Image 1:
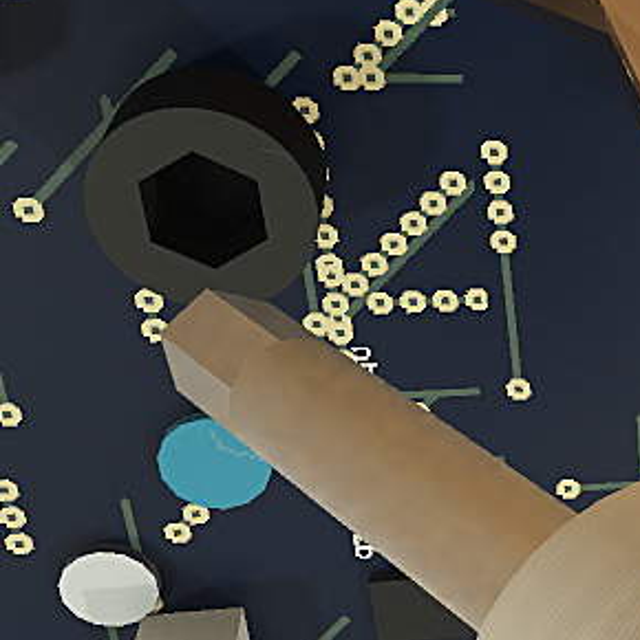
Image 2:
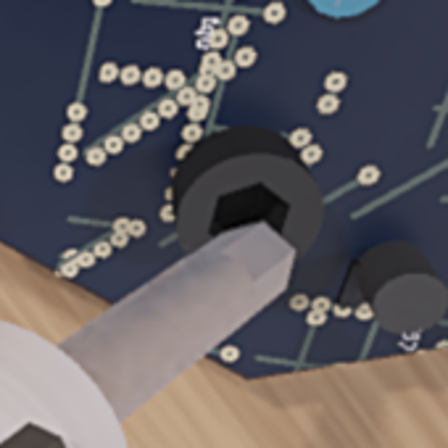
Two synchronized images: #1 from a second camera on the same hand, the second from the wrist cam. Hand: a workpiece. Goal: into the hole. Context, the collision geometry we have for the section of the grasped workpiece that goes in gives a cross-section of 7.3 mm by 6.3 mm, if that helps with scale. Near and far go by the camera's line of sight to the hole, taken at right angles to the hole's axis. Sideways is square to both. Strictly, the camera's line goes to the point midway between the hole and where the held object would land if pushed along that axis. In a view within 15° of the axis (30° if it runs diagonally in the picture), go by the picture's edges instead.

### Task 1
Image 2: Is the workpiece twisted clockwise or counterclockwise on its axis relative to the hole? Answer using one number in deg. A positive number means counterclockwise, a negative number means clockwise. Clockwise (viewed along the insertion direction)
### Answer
4
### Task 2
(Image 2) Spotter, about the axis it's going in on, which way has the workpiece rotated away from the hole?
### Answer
Counterclockwise
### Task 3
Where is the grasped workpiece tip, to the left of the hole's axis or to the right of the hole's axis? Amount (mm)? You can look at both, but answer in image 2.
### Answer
0.6 mm left
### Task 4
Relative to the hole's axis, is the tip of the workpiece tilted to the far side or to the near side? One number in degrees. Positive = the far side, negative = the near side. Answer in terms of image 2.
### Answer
15
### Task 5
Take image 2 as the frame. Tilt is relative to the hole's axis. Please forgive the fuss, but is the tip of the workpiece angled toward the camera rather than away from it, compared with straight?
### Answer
No
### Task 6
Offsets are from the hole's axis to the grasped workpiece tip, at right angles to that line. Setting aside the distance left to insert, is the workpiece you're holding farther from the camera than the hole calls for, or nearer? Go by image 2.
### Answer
Nearer
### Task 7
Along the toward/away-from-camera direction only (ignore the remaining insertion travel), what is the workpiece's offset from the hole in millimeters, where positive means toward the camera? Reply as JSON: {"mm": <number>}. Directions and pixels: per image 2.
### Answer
{"mm": 3.1}
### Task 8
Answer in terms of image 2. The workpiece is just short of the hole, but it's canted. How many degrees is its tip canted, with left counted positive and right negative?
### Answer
-24°
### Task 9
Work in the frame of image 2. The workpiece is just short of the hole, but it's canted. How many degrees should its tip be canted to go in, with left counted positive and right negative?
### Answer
+24°
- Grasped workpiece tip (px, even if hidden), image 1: x=220, y=343
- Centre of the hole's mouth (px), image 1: x=204, y=211
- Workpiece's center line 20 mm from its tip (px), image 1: x=383, y=465
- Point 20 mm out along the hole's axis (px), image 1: x=164, y=329
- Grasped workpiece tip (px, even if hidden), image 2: x=255, y=259
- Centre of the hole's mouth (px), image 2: x=248, y=219
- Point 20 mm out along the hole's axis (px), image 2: x=278, y=300
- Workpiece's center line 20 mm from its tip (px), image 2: x=159, y=331
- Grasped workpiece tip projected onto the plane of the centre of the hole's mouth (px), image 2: x=232, y=195
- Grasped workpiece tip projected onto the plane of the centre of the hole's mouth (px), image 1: x=246, y=243
